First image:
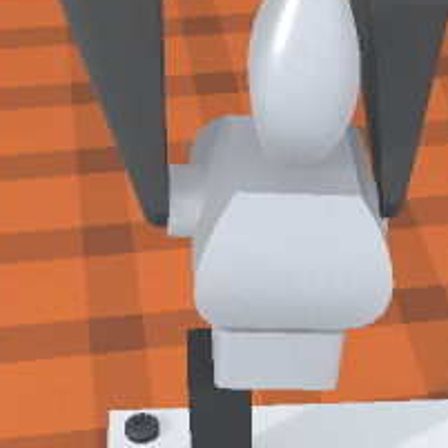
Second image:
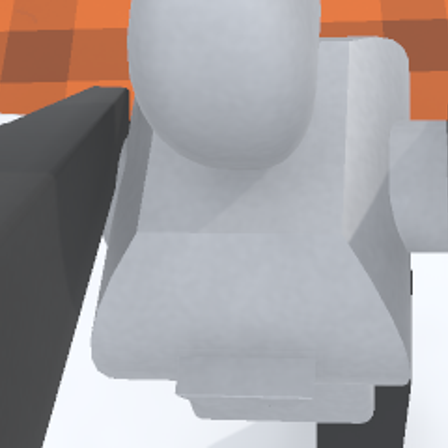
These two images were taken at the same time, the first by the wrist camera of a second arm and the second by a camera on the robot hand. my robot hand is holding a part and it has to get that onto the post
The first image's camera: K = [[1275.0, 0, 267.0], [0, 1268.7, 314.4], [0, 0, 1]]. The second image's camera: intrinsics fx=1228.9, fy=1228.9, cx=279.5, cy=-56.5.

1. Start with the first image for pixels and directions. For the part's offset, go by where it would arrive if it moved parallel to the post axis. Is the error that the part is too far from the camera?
Yes
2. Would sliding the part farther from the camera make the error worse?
Yes
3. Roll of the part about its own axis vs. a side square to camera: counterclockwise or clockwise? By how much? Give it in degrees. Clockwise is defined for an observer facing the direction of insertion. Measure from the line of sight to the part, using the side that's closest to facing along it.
8 deg counterclockwise
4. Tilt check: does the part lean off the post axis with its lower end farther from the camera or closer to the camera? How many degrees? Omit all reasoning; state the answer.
1 deg closer
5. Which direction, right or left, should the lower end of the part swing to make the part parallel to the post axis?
Right
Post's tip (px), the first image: (218, 356)
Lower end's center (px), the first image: (271, 342)
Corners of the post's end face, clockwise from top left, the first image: (187, 329), (248, 327), (252, 384), (187, 386)
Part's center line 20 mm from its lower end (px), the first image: (284, 225)
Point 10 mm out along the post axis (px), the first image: (217, 300)
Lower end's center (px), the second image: (288, 319)
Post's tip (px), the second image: (365, 322)
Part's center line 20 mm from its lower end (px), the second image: (264, 207)
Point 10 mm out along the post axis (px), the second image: (369, 270)
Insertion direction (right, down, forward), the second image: [0.02, 0.69, 0.73]
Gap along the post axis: 1.4 mm
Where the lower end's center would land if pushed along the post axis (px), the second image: (289, 326)
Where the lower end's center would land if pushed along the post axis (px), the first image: (271, 350)
